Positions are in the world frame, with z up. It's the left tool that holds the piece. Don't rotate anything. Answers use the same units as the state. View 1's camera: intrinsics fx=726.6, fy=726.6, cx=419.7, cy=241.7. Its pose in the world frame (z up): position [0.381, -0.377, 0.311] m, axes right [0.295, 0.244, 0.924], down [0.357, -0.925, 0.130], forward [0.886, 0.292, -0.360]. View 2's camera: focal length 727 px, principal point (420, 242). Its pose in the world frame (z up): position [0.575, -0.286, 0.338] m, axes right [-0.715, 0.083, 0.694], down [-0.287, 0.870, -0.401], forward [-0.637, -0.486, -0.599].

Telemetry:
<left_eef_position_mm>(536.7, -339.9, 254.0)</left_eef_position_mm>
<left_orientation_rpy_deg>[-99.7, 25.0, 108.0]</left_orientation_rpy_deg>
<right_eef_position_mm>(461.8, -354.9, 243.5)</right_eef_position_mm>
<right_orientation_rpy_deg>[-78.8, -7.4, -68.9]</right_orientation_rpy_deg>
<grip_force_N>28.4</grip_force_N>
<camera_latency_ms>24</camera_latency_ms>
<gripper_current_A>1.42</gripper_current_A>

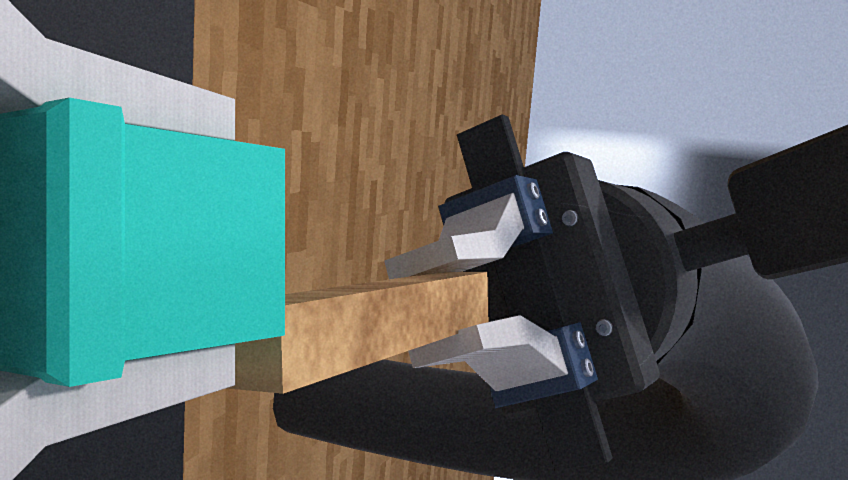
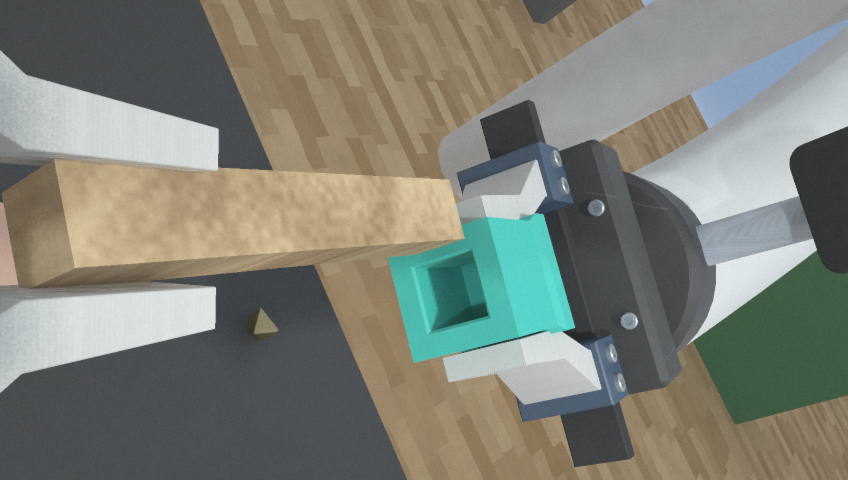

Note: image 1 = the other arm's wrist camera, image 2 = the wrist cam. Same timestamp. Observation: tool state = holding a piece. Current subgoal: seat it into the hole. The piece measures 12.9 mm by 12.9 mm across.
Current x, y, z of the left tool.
(536.7, -339.9, 254.0)
